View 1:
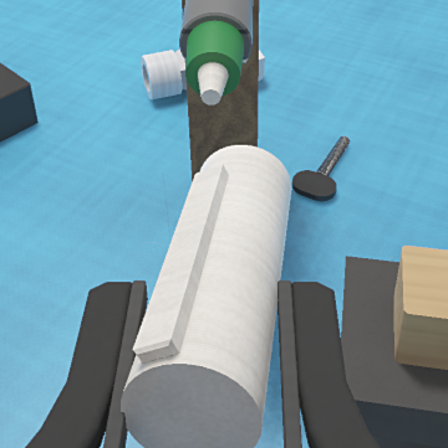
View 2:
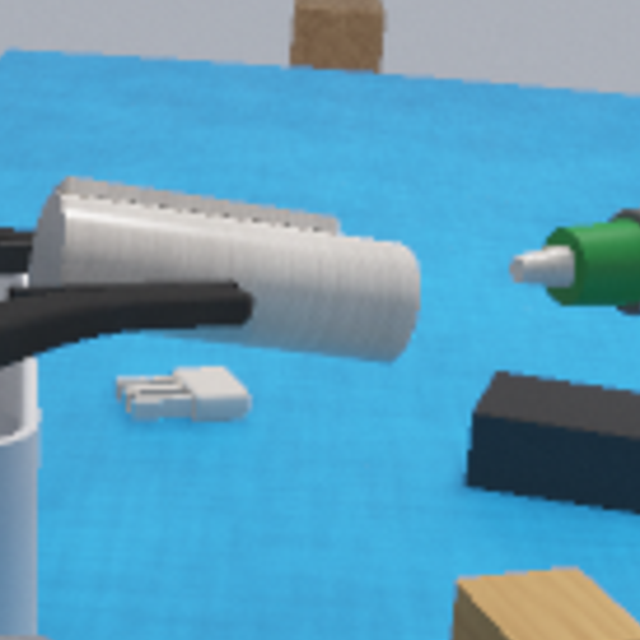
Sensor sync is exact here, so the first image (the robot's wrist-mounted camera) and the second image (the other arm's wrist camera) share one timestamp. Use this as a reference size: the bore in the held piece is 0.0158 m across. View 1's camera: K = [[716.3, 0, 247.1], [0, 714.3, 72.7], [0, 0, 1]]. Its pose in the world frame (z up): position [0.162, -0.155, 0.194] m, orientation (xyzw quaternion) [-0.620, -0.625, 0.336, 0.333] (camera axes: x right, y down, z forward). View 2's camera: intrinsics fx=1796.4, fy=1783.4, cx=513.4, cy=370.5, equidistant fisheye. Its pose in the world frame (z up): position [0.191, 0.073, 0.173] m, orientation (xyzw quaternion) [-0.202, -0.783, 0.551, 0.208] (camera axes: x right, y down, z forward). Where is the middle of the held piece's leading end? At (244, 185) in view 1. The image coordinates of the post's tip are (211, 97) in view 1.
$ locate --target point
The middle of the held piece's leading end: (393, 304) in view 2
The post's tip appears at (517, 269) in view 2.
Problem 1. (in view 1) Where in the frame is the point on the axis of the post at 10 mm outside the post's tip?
(208, 123)
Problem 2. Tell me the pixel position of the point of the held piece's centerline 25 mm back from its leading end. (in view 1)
(226, 265)
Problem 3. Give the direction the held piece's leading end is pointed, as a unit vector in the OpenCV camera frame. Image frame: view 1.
[0.12, -0.40, 0.91]
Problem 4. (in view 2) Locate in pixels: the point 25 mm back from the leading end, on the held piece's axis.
(243, 283)
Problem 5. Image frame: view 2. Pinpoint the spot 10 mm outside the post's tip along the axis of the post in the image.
(466, 273)
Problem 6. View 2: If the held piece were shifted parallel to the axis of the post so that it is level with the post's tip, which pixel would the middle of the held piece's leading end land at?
(543, 292)
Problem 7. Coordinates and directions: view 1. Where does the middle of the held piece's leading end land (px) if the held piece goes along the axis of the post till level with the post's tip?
(246, 103)
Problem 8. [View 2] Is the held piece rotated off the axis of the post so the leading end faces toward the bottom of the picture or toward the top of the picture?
down
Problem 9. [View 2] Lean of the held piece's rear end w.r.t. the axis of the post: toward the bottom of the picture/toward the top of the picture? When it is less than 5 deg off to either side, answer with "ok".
up
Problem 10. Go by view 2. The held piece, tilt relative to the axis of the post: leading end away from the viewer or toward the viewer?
toward
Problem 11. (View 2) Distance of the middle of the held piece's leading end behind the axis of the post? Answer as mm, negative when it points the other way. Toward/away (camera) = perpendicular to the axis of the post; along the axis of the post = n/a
-7.2
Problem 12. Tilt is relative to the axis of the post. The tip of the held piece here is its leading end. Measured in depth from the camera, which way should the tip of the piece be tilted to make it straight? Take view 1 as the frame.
Toward the camera
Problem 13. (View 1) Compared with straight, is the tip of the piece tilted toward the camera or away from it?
The tip is tilted 9° away from the camera.
